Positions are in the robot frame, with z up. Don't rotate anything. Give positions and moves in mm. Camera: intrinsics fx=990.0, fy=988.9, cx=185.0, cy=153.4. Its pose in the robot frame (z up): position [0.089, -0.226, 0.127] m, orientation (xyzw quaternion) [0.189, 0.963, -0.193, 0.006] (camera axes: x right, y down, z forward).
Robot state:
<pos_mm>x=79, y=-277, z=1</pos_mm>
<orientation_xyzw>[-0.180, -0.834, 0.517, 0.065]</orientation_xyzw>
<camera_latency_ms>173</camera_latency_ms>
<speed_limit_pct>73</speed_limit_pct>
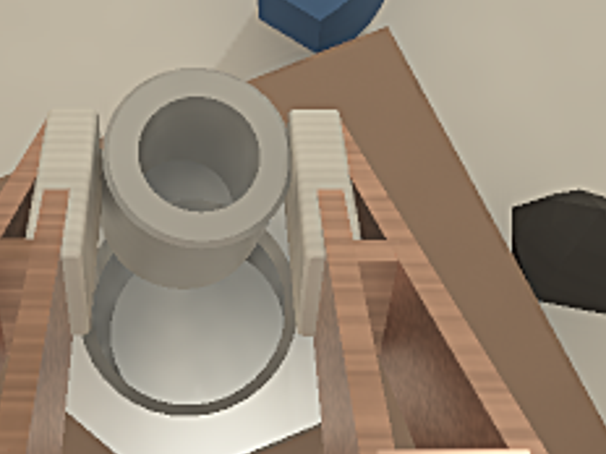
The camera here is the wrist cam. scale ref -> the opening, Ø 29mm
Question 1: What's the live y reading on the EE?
-277 mm
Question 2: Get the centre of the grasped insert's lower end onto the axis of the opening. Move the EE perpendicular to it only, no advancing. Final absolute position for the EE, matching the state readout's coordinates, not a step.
x=83, y=-264, z=1
